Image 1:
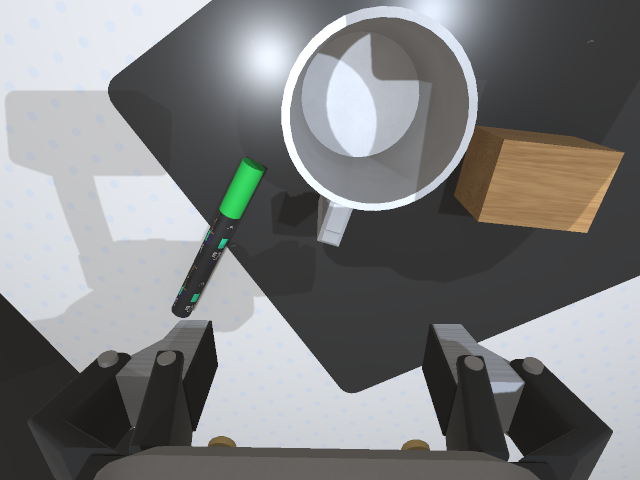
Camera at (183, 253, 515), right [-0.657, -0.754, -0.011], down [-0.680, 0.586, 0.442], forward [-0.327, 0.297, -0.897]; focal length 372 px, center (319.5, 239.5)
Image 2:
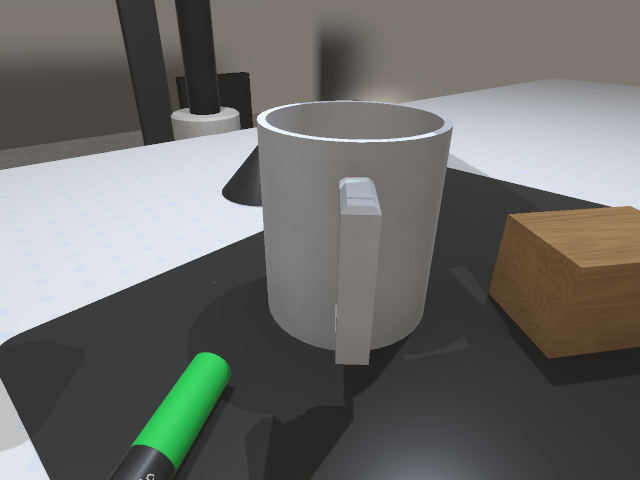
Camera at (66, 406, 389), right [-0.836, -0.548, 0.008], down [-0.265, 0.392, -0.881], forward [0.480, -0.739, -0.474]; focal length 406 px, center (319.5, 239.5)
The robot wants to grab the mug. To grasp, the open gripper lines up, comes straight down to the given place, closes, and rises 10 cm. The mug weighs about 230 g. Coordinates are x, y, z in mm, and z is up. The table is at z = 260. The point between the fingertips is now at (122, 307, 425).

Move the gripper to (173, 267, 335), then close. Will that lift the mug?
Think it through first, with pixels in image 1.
Open fingertips: (241, 96) and (387, 98)
Their height above the table: 75 mm
Way in: clear.
The fingers overlap it by 18 mm from their tips.
Width at the pads: 6 mm
Once gripped, the pads press on it about 5° from head-on.
Weight: about 230 g
Center of mass: (361, 116), 38 mm horizontally from the middle of where it's gripped
The pads can hold that.
Answer: Yes.

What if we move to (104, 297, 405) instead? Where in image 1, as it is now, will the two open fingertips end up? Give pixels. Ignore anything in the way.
(282, 322) and (460, 324)

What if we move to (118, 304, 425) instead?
(231, 348) and (440, 351)

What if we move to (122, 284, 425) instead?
(266, 305) and (489, 308)

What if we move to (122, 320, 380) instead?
(222, 287) and (374, 289)

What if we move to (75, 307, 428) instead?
(314, 428) and (503, 431)

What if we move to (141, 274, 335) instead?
(279, 159) and (414, 161)

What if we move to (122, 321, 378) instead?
(221, 286) and (372, 288)
